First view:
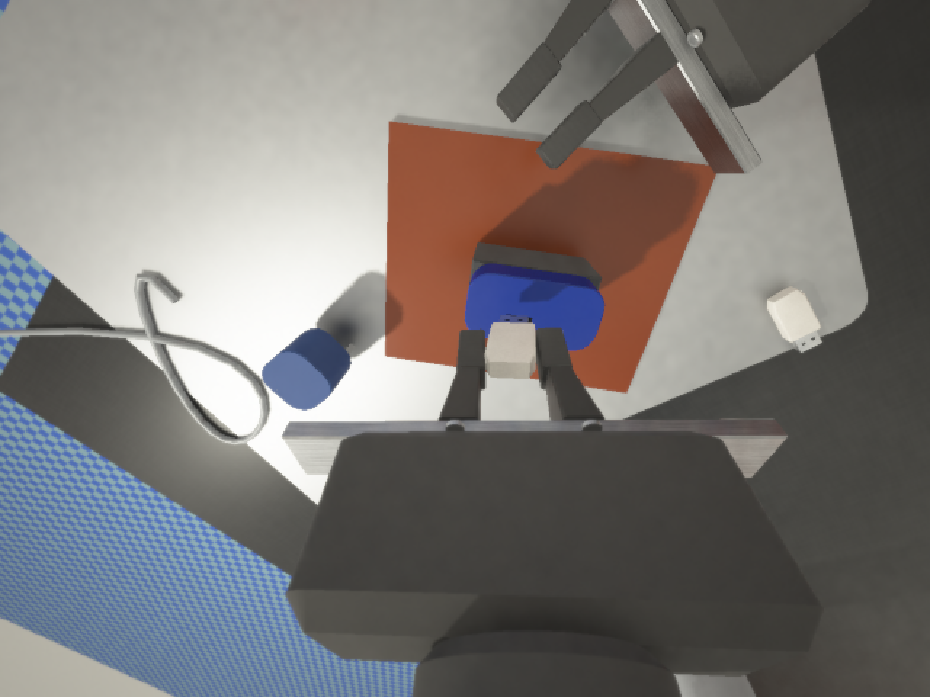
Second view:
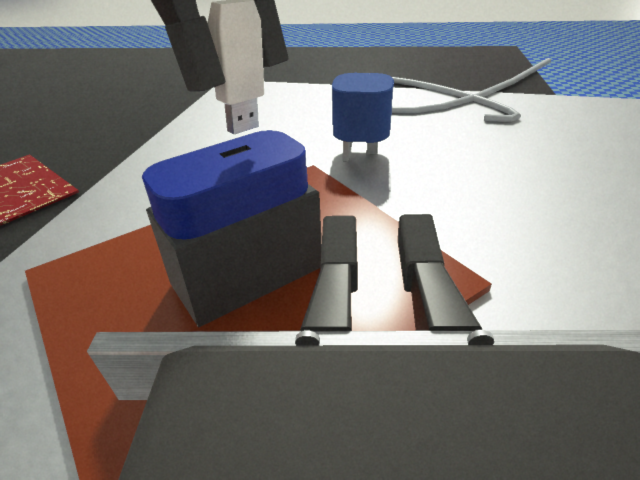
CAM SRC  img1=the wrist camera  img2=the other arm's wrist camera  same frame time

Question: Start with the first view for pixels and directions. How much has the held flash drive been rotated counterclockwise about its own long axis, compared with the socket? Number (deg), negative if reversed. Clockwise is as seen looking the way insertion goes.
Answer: +9.8
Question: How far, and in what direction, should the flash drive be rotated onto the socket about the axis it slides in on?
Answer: 9.8 degrees clockwise
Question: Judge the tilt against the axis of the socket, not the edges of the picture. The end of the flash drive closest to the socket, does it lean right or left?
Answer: It leans right.
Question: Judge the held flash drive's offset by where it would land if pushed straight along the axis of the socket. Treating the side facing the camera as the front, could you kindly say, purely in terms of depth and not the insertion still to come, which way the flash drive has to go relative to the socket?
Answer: Toward the back
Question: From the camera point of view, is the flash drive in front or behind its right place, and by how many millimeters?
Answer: In front, 4.6 mm
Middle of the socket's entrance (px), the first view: (518, 320)
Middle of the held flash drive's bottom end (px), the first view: (514, 320)
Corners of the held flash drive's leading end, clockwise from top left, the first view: (500, 315), (528, 315), (528, 325), (500, 324)
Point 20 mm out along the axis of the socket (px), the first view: (520, 339)
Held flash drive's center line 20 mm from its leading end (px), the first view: (512, 339)
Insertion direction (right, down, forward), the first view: [0.09, -0.46, 0.88]
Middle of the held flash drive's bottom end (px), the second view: (243, 129)
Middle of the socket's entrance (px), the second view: (235, 151)
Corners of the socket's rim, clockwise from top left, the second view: (218, 153), (246, 144), (251, 149), (223, 158)
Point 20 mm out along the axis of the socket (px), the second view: (227, 102)
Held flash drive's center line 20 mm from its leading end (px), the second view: (238, 75)
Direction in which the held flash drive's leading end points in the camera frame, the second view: [-0.02, 0.81, 0.58]
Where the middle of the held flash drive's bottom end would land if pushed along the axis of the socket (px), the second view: (246, 152)
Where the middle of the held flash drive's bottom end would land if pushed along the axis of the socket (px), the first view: (513, 311)
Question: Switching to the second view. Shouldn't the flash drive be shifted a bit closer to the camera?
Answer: No
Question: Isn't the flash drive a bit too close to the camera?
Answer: Yes
